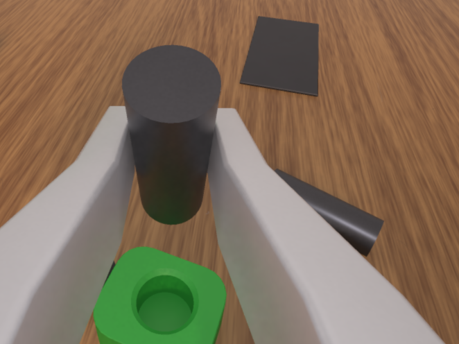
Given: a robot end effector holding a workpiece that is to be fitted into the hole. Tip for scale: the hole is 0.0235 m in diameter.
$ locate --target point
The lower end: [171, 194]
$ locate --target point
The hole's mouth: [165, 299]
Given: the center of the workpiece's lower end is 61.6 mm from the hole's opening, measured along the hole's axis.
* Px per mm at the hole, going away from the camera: 2.4
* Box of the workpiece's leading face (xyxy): [140, 166, 202, 224]
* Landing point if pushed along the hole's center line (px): [169, 293]
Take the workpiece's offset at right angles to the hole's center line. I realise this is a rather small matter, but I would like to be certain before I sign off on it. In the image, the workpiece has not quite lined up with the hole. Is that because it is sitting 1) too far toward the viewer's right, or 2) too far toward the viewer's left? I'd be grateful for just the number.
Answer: 1
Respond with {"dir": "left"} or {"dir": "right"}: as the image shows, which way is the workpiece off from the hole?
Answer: {"dir": "right"}
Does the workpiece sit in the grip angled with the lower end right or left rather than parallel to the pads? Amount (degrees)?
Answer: Right, 1°
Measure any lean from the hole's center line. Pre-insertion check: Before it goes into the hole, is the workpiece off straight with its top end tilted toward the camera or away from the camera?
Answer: Its top end is tilted 18° toward the camera.
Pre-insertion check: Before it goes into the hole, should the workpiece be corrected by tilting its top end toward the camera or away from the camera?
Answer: Its top end should be tilted 18° away from the camera.
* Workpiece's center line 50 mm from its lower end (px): [171, 101]
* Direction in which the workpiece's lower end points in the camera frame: [0.00, 0.55, 0.83]
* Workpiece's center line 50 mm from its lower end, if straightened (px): [174, 55]
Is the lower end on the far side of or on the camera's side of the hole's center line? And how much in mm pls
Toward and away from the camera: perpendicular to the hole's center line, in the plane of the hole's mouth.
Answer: Far side, 2.6 mm
